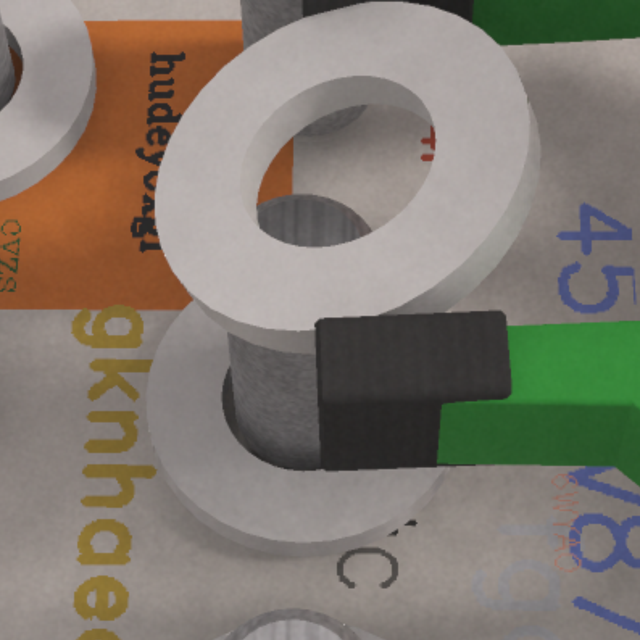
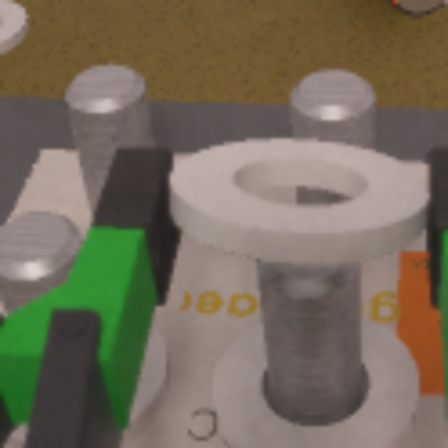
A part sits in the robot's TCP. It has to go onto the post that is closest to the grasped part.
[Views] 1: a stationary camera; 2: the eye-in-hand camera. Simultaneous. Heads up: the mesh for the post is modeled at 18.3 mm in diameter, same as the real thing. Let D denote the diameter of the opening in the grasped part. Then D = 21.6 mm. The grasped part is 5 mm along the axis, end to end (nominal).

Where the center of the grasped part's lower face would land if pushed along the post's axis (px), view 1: (350,255)
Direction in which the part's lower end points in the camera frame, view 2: [-0.08, 0.95, 0.29]
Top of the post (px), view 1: (300,253)
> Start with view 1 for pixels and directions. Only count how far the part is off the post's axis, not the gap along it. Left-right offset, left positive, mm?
-5.7 mm
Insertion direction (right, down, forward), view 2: [0.00, 0.81, 0.58]
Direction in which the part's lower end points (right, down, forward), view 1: [0.36, 0.44, 0.82]
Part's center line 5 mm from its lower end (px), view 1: (336,160)
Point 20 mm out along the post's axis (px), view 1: (297,153)
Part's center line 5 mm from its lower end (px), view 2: (300,180)
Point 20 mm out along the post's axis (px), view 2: (303,159)
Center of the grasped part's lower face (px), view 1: (351,187)
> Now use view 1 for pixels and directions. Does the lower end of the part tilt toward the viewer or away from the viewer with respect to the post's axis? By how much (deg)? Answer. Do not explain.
4° toward
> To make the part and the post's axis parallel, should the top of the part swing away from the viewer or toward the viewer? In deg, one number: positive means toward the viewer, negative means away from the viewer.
4
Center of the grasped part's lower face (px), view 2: (298,210)
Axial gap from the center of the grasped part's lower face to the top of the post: 0.0142 m
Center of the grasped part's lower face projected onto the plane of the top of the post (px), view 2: (302,274)
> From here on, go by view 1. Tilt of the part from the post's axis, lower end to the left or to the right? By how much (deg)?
19° right
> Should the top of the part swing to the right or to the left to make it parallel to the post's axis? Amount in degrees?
19° right
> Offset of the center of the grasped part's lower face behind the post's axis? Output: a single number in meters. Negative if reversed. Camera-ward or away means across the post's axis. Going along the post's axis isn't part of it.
-0.0004
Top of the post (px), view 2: (307,251)
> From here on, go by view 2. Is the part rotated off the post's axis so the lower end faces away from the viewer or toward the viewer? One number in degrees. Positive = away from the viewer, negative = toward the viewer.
-18
